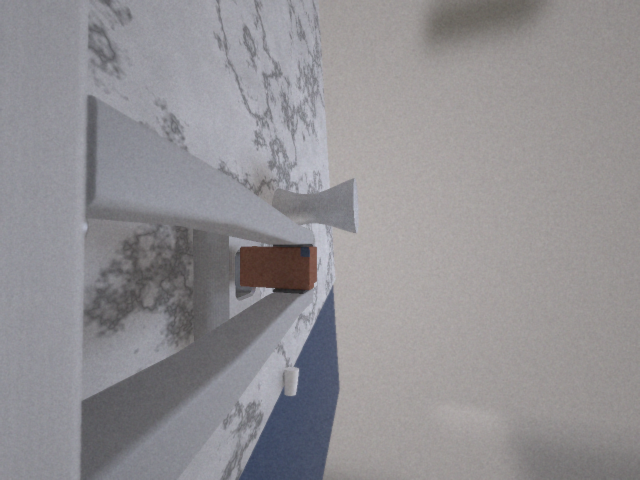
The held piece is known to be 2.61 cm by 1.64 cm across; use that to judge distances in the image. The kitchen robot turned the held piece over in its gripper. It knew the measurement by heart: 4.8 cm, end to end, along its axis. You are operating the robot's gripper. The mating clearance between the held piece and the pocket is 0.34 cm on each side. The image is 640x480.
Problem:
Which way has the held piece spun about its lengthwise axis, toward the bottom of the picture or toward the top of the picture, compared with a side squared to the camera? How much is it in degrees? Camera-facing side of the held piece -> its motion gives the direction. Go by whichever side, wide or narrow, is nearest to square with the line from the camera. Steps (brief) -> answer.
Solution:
Across its leading end, its midline runs from [246, 283] to [246, 247]
Square to the camera, that would run from [245, 283] to [248, 247]
So it's rolled about 6° toward the bottom of the picture
=> Down, 6 degrees
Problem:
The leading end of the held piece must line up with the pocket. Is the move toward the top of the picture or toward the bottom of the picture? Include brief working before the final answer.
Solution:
Leading end at [246, 265], pocket at [246, 273]
Gap along the axis ≈ 8.4 mm
Pushed straight in, it lands at [236, 265]
Its miss has a component of 8.2 px toward the top of the picture
Scale that way ≈ 1.4 px/mm
Offset = 8.2 / 1.4 = 5.9 mm
=> Down
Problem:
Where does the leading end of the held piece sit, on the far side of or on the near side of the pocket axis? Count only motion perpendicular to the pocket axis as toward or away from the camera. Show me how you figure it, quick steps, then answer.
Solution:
Leading end at [246, 265], pocket at [246, 273]
Gap along the axis ≈ 8.4 mm
Pushed straight in, it lands at [236, 265]
Its miss has a component of 10.6 px to the near side
Scale that way ≈ 0.81 px/mm
Offset = 10.6 / 0.81 = 13.1 mm
=> Near side
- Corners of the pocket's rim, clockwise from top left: [236, 252], [254, 251], [254, 292], [237, 299]
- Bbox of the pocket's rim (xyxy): [236, 251, 254, 299]
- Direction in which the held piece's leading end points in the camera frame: [-0.96, 0.00, 0.27]
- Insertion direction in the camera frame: [-0.97, 0.02, 0.25]
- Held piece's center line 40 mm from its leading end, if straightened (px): [302, 265]
